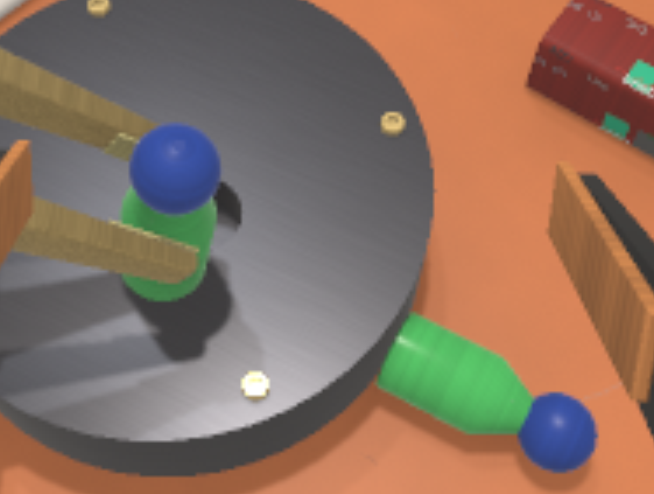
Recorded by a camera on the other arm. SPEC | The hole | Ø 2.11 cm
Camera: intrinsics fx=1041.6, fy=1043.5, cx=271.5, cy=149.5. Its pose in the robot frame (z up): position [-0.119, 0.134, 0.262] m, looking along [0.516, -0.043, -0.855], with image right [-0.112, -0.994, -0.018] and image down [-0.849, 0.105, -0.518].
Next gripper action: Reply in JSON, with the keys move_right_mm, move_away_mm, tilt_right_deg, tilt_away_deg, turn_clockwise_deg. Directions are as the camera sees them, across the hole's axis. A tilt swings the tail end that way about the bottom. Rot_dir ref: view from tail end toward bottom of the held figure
{"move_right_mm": 11.2, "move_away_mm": 13.1, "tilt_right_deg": -9, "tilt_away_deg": 2, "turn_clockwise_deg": 0}
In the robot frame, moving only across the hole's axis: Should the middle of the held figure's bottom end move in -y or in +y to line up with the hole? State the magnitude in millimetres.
-y, 10 mm
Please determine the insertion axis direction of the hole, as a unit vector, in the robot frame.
[0.00, 0.00, -1.00]
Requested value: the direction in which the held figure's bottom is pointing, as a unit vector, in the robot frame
[0.01, 0.17, -0.99]
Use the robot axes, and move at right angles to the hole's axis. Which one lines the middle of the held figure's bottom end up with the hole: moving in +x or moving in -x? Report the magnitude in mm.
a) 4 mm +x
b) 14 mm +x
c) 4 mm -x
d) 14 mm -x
b
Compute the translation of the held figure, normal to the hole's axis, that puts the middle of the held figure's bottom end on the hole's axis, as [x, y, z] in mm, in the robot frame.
[14.3, -9.7, 0.0]
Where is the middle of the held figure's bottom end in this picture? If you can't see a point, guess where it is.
[162, 261]
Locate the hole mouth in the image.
[199, 213]
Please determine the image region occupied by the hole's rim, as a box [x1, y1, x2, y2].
[157, 176, 242, 251]
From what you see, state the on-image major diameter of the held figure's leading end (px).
83 px
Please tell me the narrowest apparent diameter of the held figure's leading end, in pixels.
75 px
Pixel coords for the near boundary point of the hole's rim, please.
[208, 250]
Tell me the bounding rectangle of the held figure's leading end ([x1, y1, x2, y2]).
[120, 224, 203, 299]
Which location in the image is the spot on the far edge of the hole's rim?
[192, 177]
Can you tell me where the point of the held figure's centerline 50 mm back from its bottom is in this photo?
[177, 152]
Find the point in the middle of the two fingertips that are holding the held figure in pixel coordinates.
[192, 214]
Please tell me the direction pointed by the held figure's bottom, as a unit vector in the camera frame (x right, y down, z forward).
[-0.15, 0.52, 0.84]
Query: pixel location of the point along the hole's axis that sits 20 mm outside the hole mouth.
[193, 173]
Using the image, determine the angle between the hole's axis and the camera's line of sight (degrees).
28°
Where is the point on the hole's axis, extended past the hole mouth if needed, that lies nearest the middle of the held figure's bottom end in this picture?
[198, 204]
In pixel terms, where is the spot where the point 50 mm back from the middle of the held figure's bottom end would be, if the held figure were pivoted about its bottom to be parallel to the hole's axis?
[135, 152]
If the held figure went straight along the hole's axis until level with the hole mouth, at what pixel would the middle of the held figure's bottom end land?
[164, 269]
